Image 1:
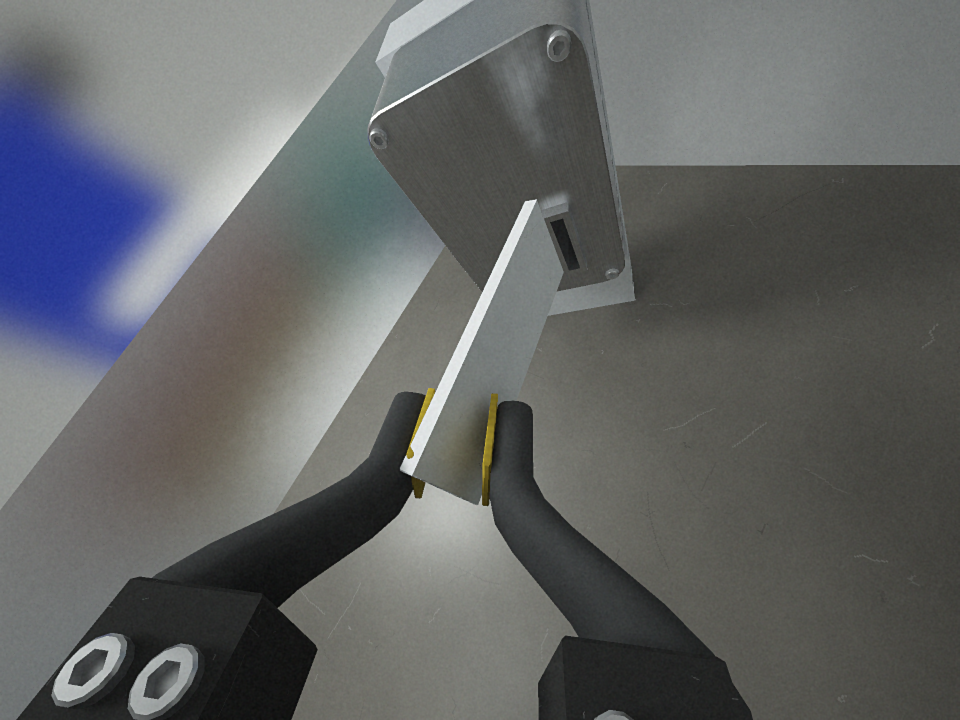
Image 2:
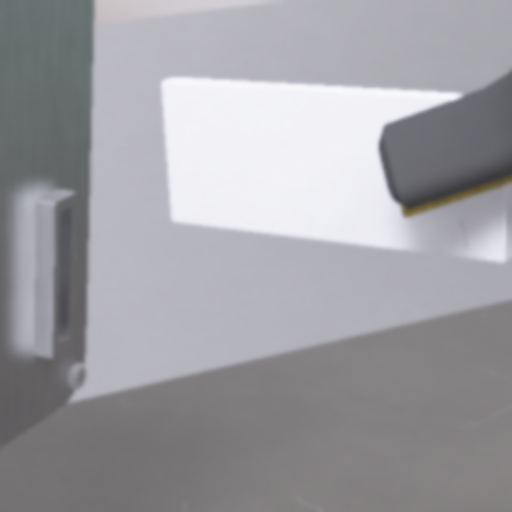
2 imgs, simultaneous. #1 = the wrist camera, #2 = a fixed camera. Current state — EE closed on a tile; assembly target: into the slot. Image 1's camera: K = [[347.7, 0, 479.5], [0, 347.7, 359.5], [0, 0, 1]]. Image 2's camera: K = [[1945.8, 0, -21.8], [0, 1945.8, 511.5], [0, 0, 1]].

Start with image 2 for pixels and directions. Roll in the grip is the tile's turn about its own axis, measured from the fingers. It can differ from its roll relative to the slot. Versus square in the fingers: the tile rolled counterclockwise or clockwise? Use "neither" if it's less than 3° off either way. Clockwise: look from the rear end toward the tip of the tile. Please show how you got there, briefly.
Across its tip, its midline runs from [167, 80] to [177, 218]
Square in the fingers, that would run from [187, 81] to [157, 219]
So it's rolled about 25° counterclockwise
So: counterclockwise

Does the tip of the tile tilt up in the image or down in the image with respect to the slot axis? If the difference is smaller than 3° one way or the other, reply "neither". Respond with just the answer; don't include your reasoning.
neither

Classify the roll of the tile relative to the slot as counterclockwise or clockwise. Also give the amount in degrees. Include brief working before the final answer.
Across its tip, its midline runs from [167, 80] to [177, 218]
Matched to the slot, that would run from [168, 79] to [176, 219]
So it's rolled about 1° counterclockwise
So: counterclockwise, 1°

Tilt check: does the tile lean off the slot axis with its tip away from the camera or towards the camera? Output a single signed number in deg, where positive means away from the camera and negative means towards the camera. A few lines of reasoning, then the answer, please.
If it were straight, the tile would be seen about 66° from end-on
It's seen about 50° from end-on
Its rear end leans 66 - 50 = 16° towards the camera, so its tip points away from the camera
So: 16

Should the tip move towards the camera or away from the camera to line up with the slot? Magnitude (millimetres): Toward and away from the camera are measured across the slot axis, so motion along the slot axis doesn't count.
away, 7.7 mm

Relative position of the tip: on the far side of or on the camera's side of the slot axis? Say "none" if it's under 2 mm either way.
camera's side

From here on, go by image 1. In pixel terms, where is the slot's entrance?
[566, 246]

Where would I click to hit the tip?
[546, 239]

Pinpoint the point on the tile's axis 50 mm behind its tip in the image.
[480, 399]

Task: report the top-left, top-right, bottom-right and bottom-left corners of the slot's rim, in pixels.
[550, 222], [563, 218], [580, 268], [569, 270]

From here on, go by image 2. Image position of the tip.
[172, 150]

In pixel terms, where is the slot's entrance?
[64, 276]

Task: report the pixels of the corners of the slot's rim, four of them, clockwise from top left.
[60, 211], [71, 206], [68, 338], [58, 344]

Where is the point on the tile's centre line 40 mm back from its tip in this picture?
[351, 166]

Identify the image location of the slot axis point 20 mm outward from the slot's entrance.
[157, 293]

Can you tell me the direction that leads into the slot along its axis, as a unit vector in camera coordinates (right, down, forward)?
[-0.86, -0.22, 0.46]

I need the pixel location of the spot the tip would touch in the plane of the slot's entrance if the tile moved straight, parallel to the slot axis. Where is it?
[69, 135]

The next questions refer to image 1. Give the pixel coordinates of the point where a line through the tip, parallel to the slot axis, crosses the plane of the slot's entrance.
[546, 185]
